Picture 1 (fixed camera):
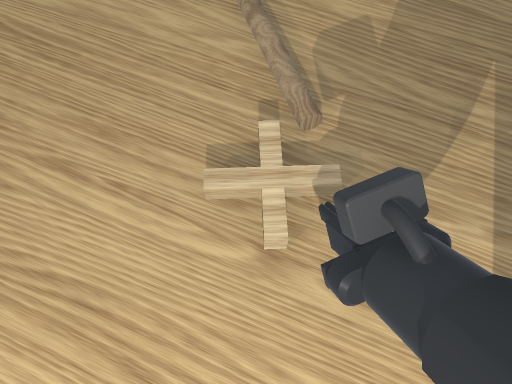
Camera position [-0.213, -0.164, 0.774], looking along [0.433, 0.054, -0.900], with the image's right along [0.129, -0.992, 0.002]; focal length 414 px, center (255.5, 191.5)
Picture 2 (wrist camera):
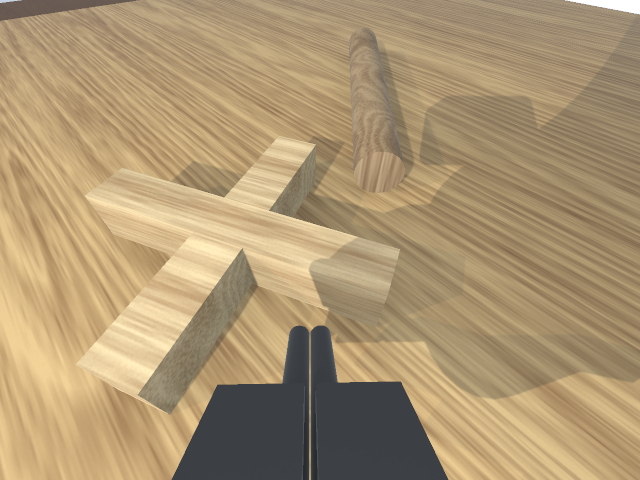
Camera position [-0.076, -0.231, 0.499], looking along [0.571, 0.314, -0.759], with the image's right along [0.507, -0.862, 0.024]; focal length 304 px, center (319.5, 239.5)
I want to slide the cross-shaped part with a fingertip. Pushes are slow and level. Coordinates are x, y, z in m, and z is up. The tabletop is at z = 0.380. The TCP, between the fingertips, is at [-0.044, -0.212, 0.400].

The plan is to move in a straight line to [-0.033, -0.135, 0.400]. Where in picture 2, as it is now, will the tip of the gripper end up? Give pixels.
[171, 235]

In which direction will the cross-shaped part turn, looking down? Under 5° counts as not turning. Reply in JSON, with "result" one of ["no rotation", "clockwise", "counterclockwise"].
{"result": "clockwise"}

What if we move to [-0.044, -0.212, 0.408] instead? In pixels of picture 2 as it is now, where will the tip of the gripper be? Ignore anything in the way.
[309, 341]

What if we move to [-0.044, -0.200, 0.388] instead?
[282, 347]

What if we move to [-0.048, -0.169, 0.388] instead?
[211, 314]
